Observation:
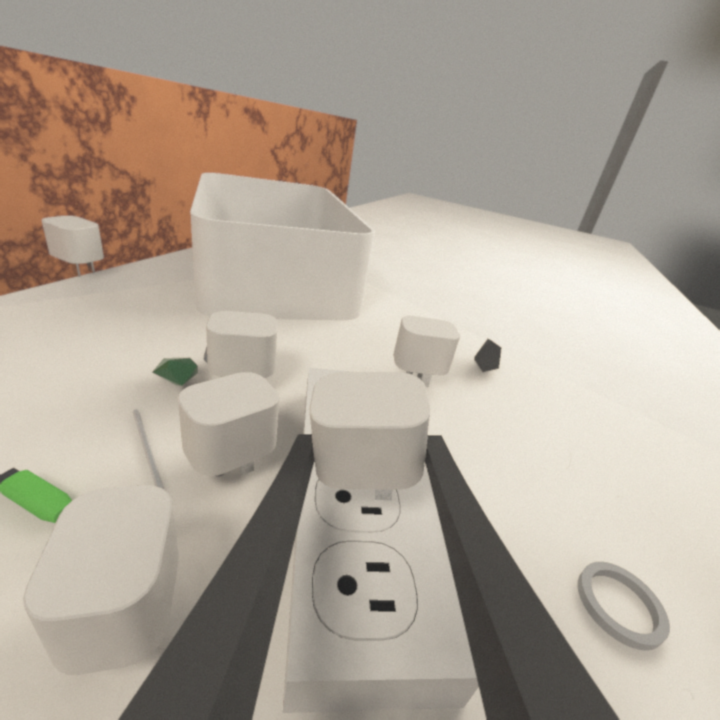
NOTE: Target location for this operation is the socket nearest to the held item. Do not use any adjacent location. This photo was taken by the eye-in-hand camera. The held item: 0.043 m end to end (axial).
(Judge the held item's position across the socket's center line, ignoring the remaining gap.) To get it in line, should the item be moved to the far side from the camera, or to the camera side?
To the far side from the camera, 2.5 mm.
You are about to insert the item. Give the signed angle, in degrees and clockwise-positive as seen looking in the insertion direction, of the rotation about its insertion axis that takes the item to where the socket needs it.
-5°
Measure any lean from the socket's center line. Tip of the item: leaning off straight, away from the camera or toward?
Away
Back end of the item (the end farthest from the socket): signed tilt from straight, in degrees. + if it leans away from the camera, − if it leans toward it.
-4°
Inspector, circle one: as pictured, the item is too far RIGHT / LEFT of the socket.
Right
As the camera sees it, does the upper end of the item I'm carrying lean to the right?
No
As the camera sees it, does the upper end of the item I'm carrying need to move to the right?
Yes
